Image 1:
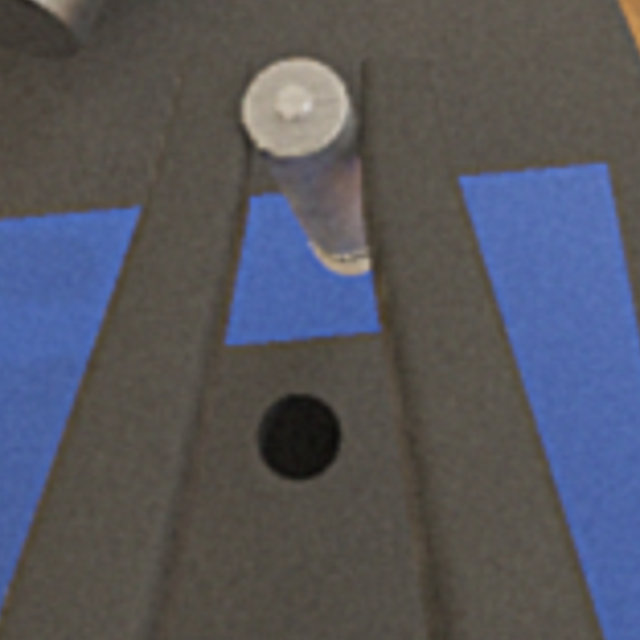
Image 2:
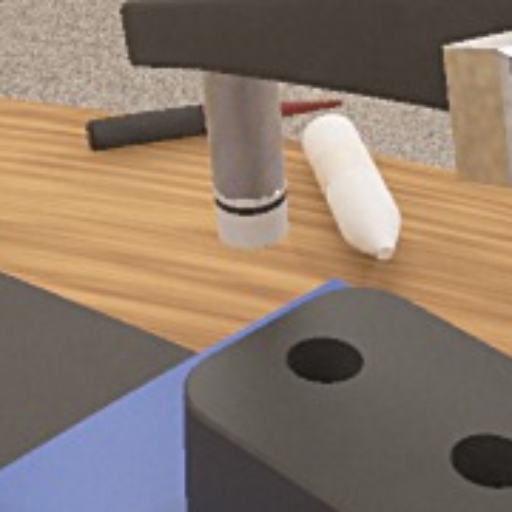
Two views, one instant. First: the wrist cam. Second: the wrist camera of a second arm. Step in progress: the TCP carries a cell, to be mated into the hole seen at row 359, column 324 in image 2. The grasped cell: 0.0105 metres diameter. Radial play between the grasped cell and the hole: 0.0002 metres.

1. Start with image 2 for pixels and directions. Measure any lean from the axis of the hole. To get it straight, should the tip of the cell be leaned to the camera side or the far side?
Lean it 4° to the camera side.
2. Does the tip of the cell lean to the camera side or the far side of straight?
It leans to the far side, by 4°.
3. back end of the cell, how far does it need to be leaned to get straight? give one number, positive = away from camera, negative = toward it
+4°
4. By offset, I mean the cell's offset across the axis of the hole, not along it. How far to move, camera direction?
22.6 mm toward the camera.
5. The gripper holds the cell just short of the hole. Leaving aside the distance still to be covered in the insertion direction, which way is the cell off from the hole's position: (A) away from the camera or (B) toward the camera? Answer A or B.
A
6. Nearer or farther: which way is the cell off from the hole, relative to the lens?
Farther
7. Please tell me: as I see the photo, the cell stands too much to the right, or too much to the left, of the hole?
Too much to the left
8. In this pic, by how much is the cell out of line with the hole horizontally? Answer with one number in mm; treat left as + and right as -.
+11.0 mm
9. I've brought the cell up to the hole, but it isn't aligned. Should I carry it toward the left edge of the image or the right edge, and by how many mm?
The right edge, 11.0 mm
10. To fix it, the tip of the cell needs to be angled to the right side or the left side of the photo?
It needs to be angled to the left side.
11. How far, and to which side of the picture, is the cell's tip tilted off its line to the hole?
5° to the right
